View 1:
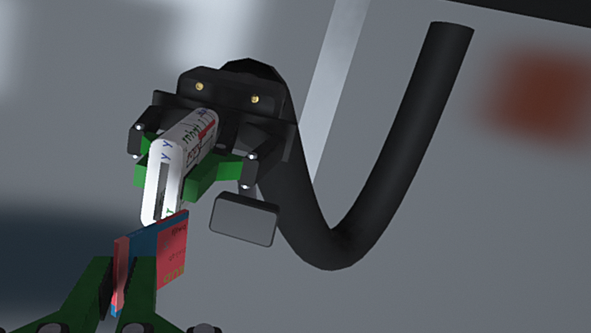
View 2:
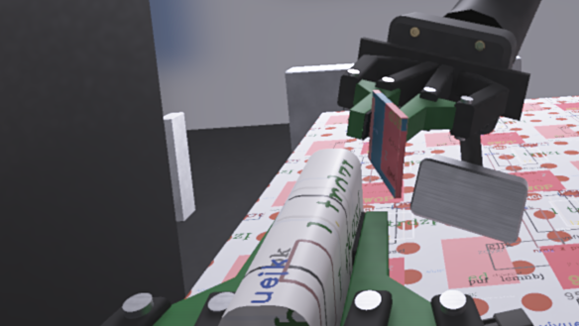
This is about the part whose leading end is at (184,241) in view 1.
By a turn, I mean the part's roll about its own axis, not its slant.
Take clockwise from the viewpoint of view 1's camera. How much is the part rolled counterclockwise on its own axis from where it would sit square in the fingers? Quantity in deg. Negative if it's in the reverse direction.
-6
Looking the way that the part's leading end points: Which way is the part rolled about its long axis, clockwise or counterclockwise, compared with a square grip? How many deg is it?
clockwise, 6 deg
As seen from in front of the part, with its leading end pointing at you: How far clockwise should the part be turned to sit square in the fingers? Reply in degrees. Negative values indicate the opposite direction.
6
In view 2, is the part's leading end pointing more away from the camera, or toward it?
toward
